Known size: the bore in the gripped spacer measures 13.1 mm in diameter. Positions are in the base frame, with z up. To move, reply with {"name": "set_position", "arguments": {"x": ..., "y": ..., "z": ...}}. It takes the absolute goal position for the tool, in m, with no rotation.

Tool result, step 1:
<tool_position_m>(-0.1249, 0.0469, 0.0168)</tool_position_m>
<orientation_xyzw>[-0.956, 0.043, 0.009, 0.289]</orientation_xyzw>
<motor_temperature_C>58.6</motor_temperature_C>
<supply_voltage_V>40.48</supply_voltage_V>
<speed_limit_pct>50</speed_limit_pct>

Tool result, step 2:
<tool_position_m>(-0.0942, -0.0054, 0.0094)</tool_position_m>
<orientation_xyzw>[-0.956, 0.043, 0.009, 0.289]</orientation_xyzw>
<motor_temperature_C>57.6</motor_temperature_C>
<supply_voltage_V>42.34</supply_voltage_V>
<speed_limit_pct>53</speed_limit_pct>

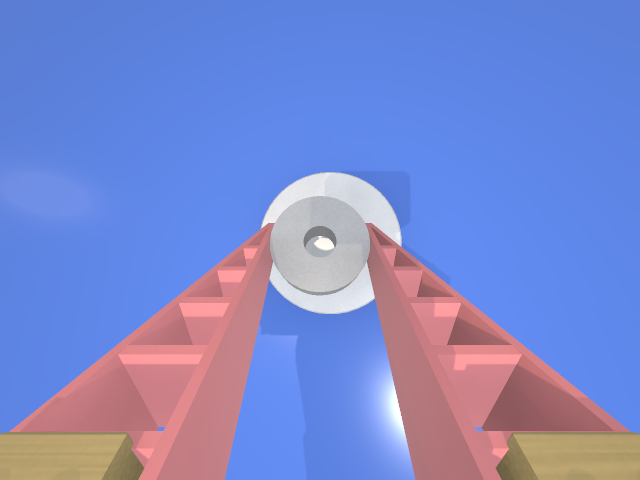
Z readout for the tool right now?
0.0094

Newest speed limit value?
53%
